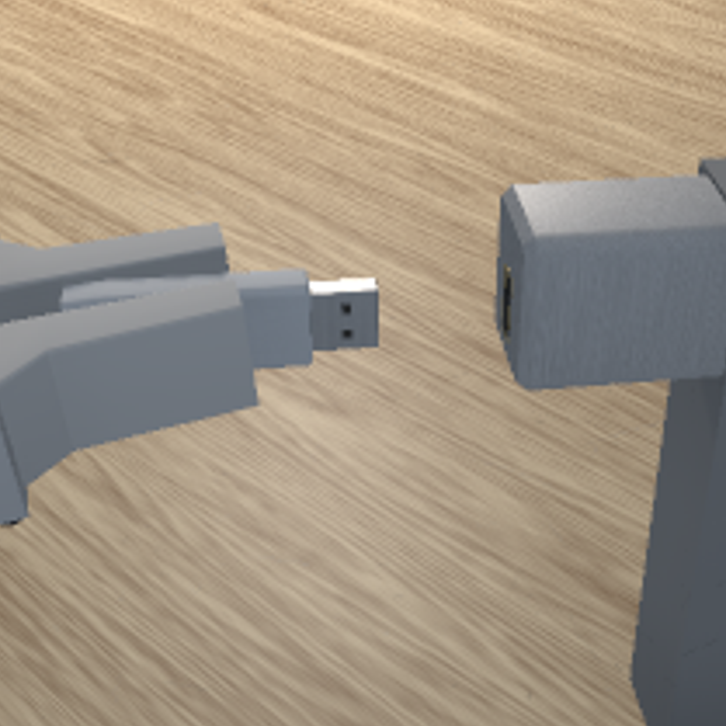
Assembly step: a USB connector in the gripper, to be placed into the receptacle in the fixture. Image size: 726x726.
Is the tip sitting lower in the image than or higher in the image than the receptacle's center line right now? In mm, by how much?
Lower, 0.1 mm
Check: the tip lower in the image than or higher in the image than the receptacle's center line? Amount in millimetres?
Lower, 0.1 mm
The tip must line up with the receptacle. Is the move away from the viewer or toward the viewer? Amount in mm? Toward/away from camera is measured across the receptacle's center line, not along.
Unclear from this view: somewhere between 11.0 mm toward and 4.0 mm away. I'd look again from closer, or from another side.
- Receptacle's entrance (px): [506, 304]
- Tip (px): [377, 312]
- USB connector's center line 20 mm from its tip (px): [264, 320]
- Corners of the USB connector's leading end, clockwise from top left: [376, 277], [378, 290], [379, 347], [376, 333]
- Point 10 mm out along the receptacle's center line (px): [452, 307]
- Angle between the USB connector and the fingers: 8.3 degrees
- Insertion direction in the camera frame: [0.99, -0.07, 0.16]
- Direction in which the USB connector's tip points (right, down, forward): [0.99, -0.07, 0.16]
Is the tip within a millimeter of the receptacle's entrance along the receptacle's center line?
No
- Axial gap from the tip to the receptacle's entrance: 23.5 mm
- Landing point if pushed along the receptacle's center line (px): [506, 304]
